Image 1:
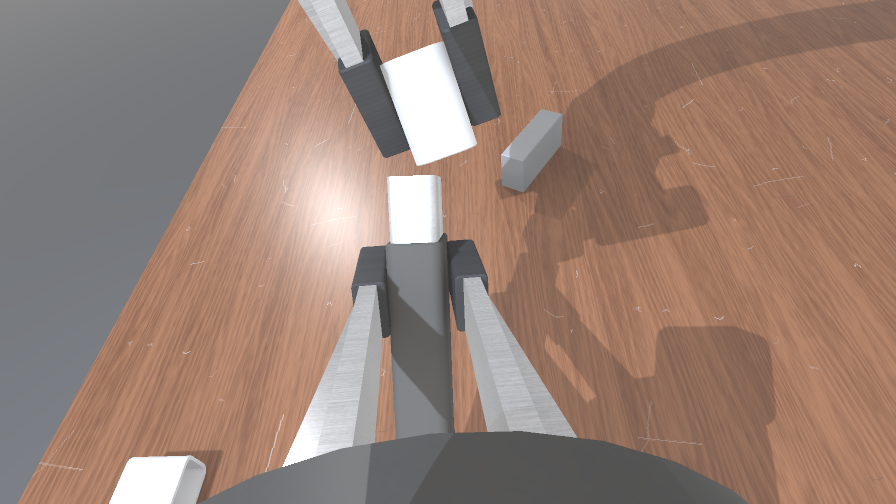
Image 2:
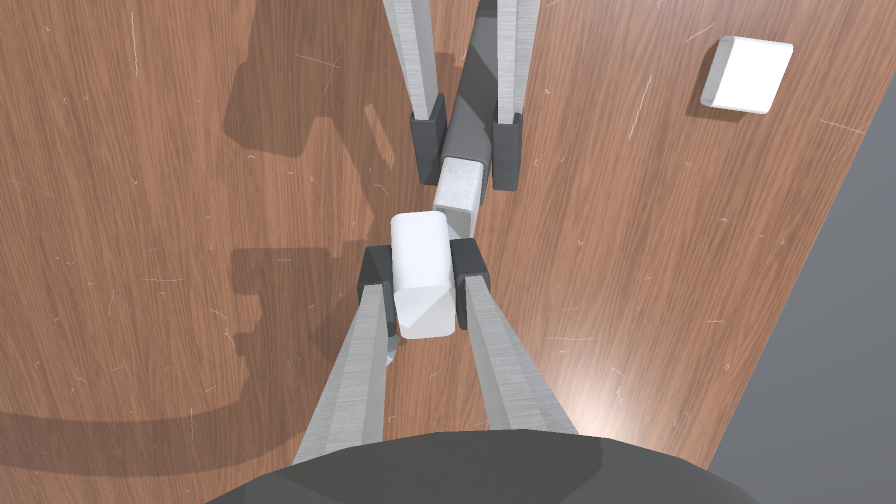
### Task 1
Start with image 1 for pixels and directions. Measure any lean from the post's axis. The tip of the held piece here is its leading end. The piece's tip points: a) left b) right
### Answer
b
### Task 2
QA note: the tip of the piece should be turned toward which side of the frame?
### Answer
Left
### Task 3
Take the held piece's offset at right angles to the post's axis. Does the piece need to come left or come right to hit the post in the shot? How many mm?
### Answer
Left, 10.4 mm
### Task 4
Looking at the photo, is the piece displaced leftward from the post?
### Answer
No
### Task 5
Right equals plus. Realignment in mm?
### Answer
-10.4 mm
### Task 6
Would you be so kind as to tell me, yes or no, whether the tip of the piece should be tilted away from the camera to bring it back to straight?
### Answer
No
